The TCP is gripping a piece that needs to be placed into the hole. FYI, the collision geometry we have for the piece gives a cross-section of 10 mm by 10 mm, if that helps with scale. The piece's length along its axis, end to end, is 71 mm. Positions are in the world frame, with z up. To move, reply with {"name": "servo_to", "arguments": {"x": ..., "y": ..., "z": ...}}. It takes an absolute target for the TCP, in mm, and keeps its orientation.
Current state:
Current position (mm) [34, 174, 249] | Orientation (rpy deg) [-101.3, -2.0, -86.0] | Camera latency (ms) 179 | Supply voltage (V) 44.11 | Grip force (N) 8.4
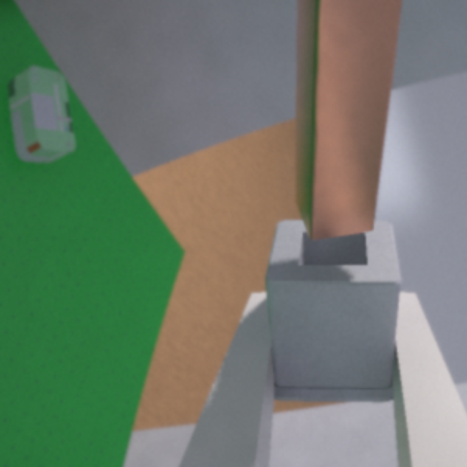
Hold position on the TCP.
{"name": "servo_to", "arguments": {"x": 34, "y": 174, "z": 249}}
